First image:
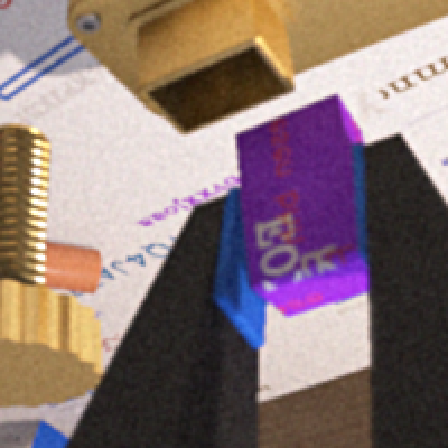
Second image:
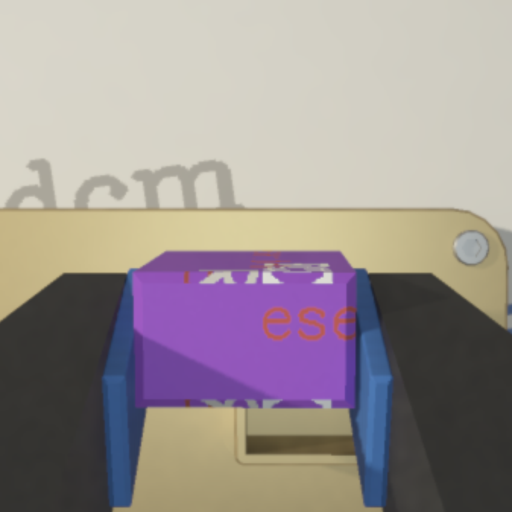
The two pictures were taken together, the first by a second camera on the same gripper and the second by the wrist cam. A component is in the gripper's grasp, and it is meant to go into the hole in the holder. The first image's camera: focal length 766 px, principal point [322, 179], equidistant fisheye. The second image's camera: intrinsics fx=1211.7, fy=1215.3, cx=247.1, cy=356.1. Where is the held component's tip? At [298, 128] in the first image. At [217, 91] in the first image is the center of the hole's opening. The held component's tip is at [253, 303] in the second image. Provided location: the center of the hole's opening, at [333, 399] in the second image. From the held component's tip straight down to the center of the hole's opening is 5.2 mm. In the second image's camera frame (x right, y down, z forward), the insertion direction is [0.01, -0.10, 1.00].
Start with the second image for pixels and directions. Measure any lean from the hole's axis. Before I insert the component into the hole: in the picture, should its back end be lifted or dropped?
Lifted
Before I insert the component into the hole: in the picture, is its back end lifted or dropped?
Dropped
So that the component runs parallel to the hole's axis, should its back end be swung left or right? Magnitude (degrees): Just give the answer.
Right, 0.9°
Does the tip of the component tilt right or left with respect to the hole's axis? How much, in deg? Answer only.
Right, 0.9°
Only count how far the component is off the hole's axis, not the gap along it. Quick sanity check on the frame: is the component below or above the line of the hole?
Above
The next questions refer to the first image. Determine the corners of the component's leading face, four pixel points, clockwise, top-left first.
[240, 131], [333, 93], [355, 126], [266, 161]
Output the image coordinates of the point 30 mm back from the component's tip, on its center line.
[322, 266]
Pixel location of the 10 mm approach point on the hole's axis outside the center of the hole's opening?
[221, 134]
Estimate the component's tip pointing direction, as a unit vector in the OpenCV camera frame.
[-0.15, -0.79, 0.59]
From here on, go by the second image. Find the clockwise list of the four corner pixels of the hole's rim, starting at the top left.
[245, 342], [423, 342], [421, 455], [245, 455]
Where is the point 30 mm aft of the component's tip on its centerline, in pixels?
[245, 336]
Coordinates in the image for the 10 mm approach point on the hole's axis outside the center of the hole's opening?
[338, 410]
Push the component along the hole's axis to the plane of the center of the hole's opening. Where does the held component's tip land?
[253, 300]
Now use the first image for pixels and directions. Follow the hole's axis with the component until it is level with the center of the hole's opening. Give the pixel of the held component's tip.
[294, 107]
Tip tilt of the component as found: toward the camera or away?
As found, the tip is tilted 3.0° away from the camera.
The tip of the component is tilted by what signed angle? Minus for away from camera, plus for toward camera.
-3.0°
